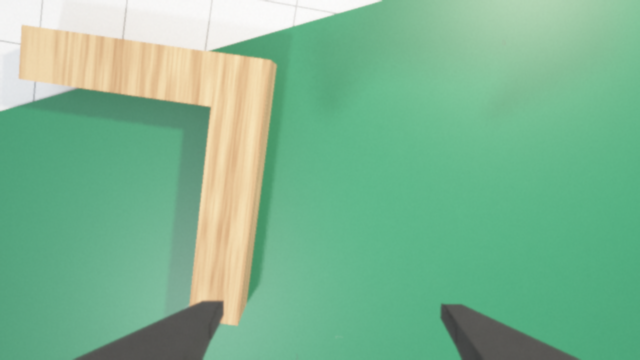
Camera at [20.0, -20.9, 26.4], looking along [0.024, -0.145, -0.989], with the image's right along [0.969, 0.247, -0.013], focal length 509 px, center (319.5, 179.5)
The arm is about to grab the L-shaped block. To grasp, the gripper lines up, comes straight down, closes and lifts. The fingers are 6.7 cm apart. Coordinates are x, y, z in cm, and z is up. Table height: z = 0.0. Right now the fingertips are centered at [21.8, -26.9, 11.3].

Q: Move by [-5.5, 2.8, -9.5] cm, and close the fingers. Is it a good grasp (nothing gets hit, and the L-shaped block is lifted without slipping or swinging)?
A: Yes.
